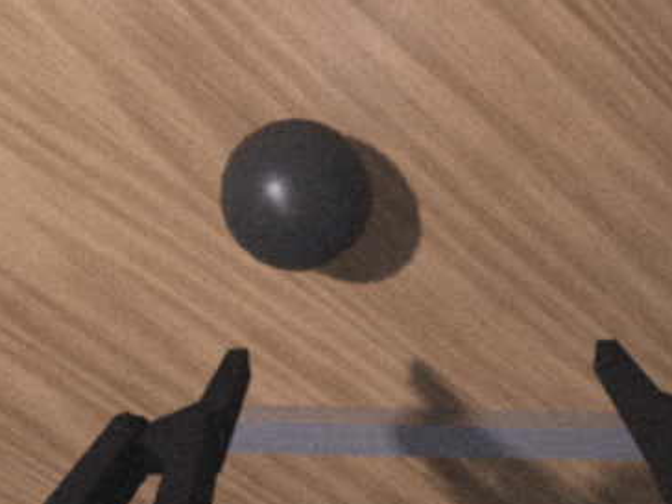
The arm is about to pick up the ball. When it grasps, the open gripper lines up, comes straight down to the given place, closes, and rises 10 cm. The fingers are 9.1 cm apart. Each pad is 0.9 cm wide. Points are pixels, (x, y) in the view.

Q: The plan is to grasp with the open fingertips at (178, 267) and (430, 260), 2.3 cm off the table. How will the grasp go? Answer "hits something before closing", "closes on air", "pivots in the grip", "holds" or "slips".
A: slips
